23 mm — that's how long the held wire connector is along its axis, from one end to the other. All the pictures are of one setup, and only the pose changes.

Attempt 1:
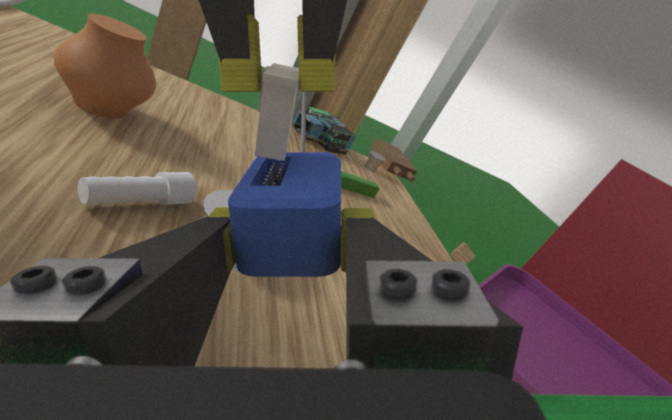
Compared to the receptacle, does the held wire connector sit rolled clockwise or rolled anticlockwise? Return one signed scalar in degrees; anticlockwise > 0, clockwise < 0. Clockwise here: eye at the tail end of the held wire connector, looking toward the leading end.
4
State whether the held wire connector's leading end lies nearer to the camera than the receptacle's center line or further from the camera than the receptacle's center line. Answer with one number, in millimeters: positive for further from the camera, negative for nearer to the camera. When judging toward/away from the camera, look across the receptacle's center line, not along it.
4.9
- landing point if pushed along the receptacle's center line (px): [275, 164]
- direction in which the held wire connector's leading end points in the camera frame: [-0.20, 0.88, 0.42]
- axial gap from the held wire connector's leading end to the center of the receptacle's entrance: 6.4 mm

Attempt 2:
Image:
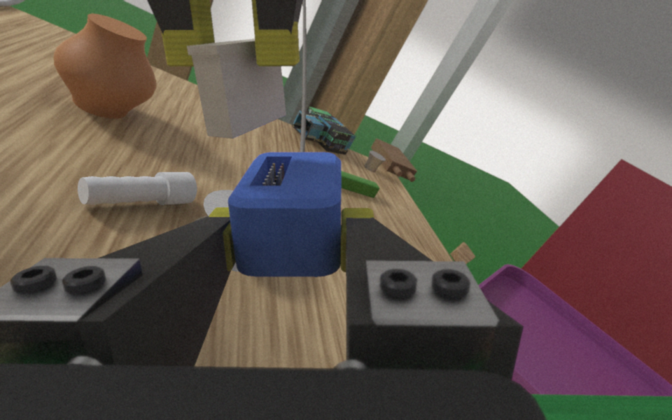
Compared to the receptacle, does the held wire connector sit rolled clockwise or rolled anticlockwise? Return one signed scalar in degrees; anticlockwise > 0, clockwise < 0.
-24
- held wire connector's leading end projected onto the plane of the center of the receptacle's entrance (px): [254, 169]
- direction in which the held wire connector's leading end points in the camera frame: [0.04, 0.89, 0.45]
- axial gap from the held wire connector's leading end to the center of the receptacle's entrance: 13.8 mm

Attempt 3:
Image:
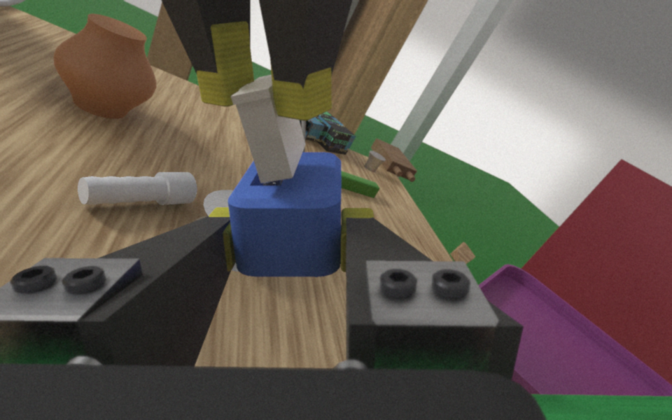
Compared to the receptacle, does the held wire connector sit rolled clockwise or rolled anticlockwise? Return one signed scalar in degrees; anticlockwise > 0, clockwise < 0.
-2
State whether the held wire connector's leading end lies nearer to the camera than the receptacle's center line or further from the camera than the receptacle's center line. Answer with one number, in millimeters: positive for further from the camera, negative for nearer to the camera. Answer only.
-8.4
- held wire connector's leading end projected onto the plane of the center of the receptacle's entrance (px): [286, 178]
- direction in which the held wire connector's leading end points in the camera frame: [0.20, 0.87, 0.44]
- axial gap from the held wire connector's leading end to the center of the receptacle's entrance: 4.8 mm

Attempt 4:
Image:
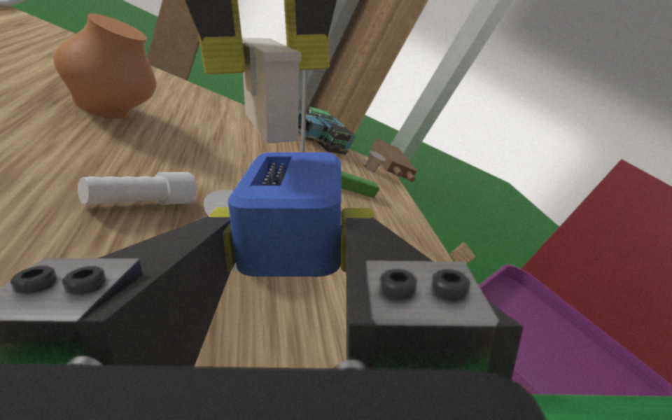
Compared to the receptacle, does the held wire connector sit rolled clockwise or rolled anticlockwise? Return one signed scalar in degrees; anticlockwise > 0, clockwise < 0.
24
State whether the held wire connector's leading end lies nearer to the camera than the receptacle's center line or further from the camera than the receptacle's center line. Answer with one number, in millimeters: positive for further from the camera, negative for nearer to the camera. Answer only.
0.1
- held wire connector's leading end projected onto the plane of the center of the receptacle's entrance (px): [272, 169]
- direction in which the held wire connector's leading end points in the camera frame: [-0.06, 0.87, 0.49]
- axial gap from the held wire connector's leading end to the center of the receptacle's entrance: 13.2 mm

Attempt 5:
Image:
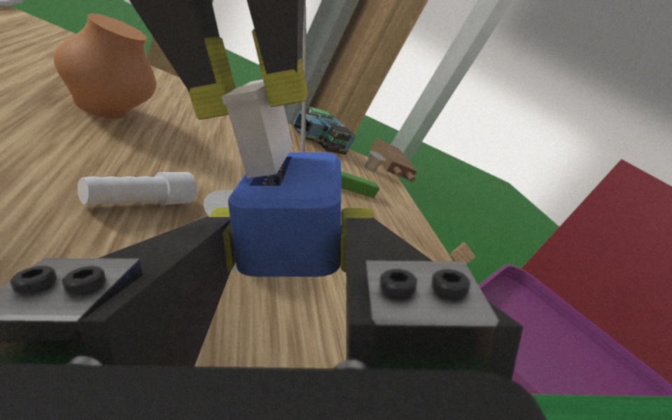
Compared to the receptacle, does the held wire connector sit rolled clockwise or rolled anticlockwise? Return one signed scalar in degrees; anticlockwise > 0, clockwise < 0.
-3
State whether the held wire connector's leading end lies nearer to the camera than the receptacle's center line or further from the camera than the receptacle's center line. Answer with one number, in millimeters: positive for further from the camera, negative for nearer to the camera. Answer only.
0.0
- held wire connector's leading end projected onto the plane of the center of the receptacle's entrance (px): [272, 169]
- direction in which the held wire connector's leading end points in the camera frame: [0.17, 0.89, 0.42]
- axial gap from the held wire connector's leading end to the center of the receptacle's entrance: 2.7 mm
